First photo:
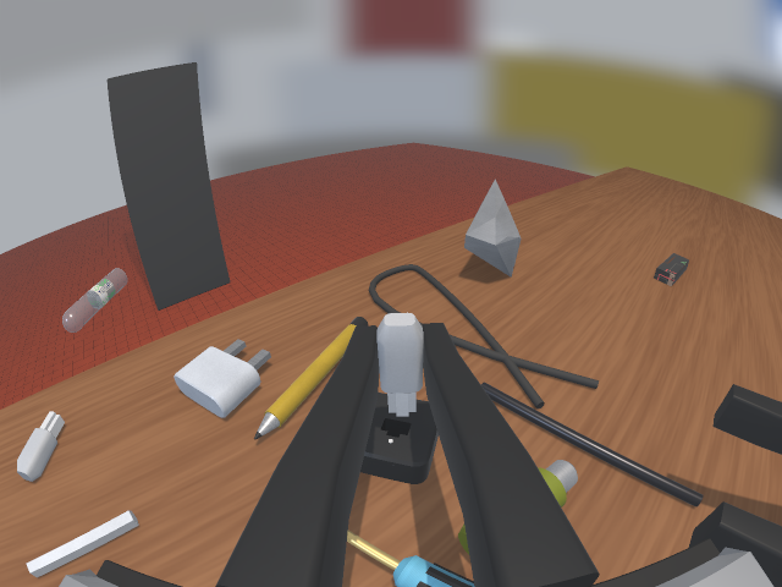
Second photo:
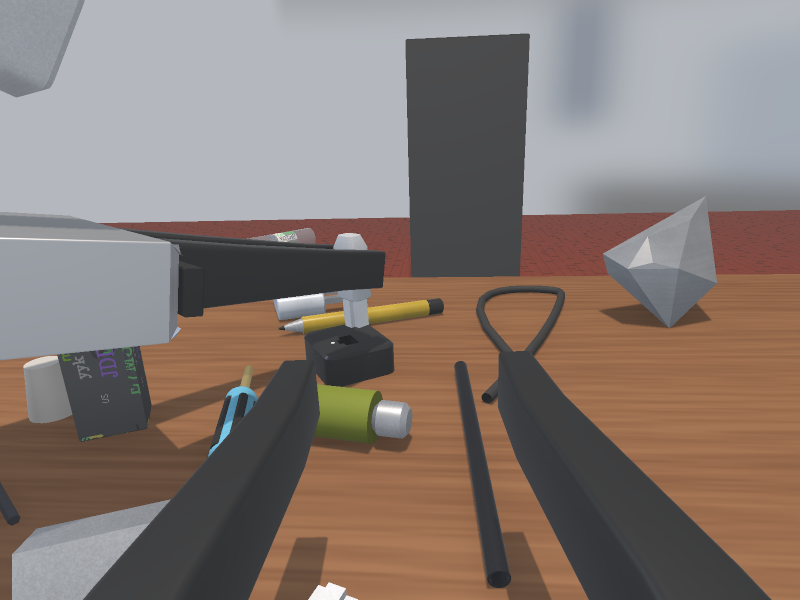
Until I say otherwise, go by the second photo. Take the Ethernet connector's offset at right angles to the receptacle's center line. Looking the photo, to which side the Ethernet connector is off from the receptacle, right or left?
Right
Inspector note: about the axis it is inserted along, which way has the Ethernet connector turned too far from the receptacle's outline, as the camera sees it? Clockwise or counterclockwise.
counterclockwise
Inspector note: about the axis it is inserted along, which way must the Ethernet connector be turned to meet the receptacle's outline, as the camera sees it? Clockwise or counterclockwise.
clockwise
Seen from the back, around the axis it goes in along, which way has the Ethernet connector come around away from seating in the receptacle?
Counterclockwise
